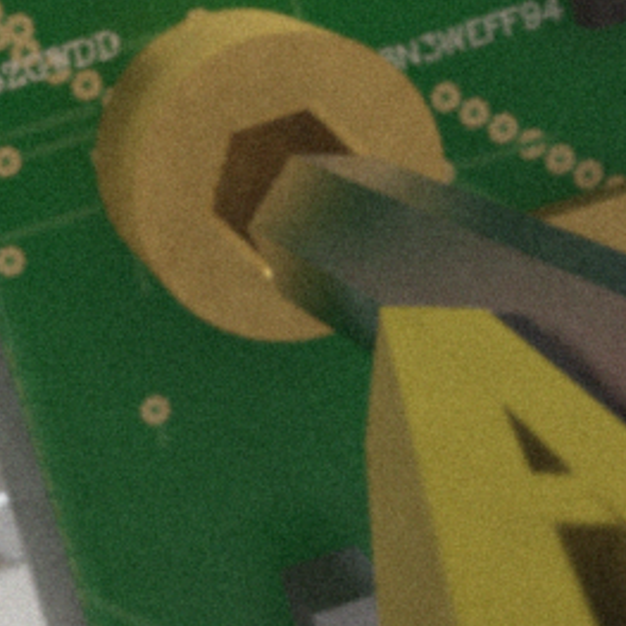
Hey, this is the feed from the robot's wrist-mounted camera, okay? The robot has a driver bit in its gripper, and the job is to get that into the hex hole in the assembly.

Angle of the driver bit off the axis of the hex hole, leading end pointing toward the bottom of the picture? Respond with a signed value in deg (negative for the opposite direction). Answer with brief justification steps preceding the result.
Leading end at [324, 225]
30 mm back along its center line: [587, 358]
If it were straight, that would be at [541, 375]
The difference has a component of 15.7 px toward the top of the picture
At about 22.91 px/mm, that's 15.7 / 22.91 = 0.7 mm
Its rear end leans asin(0.7 / 30) = 1° that way, so its leading end points toward the bottom of the picture
Final answer: +1
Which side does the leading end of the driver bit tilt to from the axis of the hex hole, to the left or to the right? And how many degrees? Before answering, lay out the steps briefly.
Leading end at [324, 225]
30 mm back along its center line: [587, 358]
If it were straight, that would be at [541, 375]
The difference has a component of 45.6 px to the right
At about 22.95 px/mm, that's 45.6 / 22.95 = 2.0 mm
Its rear end leans asin(2.0 / 30) = 4° that way, so its leading end points to the left
Final answer: left, 4°
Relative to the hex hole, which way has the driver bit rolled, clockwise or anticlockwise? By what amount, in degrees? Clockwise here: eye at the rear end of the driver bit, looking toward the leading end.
clockwise, 19°
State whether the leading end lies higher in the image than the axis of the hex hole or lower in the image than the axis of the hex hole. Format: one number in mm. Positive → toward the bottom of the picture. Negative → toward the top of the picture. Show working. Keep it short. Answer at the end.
Leading end at [324, 225], hex hole at [290, 188]
Gap along the axis ≈ 7.0 mm
Pushed straight in, it lands at [289, 200]
Its miss has a component of 12.7 px toward the bottom of the picture
Scale that way ≈ 16.1 px/mm
Offset = 12.7 / 16.1 = 0.8 mm
Final answer: +0.8
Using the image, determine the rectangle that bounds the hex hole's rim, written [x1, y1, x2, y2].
[216, 112, 364, 262]
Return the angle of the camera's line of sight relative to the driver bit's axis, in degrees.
24°
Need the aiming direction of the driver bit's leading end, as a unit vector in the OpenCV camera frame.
[-0.15, -0.16, 0.98]
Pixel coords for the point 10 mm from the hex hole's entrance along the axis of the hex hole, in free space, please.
[342, 222]
